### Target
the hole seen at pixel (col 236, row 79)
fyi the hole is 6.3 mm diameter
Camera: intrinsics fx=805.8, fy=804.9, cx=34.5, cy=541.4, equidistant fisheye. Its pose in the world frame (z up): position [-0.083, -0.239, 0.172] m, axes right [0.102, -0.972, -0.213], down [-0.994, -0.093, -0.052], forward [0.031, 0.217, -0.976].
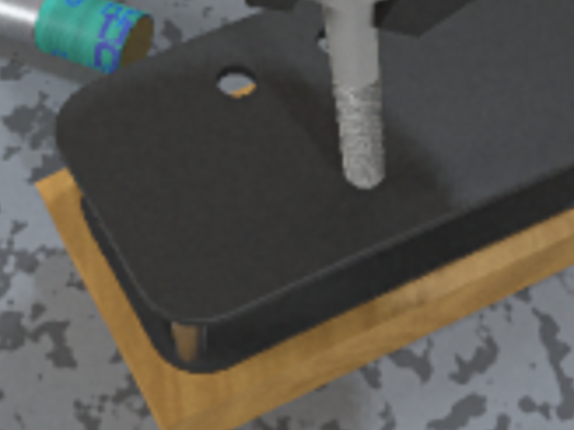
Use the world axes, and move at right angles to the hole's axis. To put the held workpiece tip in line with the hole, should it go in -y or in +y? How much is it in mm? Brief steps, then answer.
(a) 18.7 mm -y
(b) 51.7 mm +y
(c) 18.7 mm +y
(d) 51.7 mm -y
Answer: Move right ≈ -21.0 mm, along [-0.14, -0.99, 0.00]
Move away from the camera ≈ 14.9 mm, along [0.99, -0.14, 0.00]
y: -21.0 × -0.99 + 14.9 × -0.14 = 18.7 mm
Answer: c
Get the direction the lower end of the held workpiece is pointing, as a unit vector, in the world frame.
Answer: [-0.09, -0.19, -0.98]
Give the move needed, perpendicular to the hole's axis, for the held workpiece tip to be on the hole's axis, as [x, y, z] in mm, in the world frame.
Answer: [17.7, 18.8, 0.0]
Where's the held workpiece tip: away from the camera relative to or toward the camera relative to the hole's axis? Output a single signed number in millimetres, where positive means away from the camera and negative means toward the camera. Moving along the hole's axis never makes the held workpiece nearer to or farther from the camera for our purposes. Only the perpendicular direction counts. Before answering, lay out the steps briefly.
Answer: Lower end at (364,171), hole at (236,79)
Gap along the axis ≈ 4.0 mm
Pushed straight in, it lands at (360,184)
Its miss has a component of 79.0 px toward the camera
Scale that way ≈ 5.28 px/mm
Offset = 79.0 / 5.28 = 15.0 mm
Answer: -15.0
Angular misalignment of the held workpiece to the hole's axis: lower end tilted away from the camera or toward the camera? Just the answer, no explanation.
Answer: toward
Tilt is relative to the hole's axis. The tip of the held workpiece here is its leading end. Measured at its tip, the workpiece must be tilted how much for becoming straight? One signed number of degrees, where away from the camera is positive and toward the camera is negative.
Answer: +3°
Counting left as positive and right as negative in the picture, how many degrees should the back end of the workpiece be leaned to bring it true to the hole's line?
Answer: -12°
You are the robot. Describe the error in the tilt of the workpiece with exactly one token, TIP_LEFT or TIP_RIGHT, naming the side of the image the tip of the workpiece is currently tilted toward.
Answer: TIP_RIGHT
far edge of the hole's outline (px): (239,64)
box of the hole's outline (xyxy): [216, 64, 256, 95]
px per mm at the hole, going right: 6.4
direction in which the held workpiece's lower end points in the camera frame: [0.39, 0.15, 0.91]
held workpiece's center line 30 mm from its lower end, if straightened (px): (402,48)
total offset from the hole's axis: 25.8 mm
